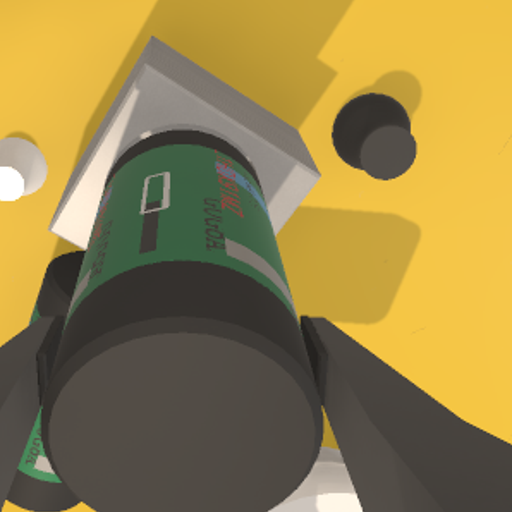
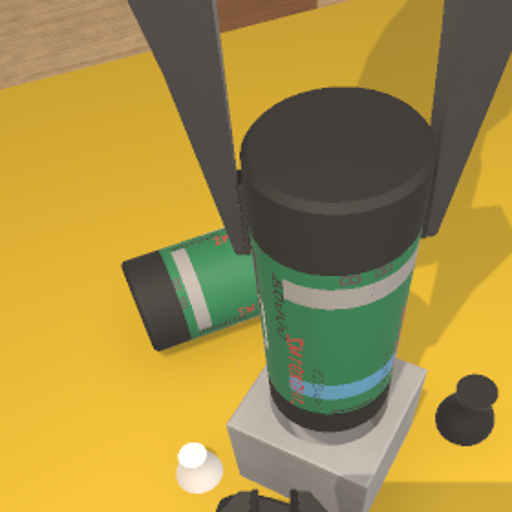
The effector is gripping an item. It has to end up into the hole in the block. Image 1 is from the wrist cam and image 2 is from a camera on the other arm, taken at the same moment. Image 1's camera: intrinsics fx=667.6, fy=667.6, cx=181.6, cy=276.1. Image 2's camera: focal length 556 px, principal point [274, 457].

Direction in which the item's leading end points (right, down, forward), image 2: [0.07, 0.46, 0.89]
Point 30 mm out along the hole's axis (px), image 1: [182, 239]
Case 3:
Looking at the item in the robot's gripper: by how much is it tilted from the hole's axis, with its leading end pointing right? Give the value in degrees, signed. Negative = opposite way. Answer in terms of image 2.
0
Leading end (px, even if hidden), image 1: [182, 205]
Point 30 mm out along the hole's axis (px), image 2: [330, 353]
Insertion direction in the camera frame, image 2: [0.07, 0.46, 0.89]
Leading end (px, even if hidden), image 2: [328, 383]
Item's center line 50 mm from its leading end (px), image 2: [331, 306]
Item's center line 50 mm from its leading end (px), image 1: [182, 277]
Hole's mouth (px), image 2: [328, 393]
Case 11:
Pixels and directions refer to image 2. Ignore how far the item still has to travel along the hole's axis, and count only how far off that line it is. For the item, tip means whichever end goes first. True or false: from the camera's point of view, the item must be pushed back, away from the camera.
False
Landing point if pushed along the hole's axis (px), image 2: [328, 391]
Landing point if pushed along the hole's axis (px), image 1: [182, 198]
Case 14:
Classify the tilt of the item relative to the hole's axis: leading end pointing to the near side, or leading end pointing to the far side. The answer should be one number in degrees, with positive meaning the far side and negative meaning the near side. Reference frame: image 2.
0
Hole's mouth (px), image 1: [182, 201]
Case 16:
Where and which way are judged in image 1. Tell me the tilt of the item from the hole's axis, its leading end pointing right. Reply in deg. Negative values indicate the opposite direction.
0
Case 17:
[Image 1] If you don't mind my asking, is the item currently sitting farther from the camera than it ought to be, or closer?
closer
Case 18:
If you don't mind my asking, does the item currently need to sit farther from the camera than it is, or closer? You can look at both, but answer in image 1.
farther
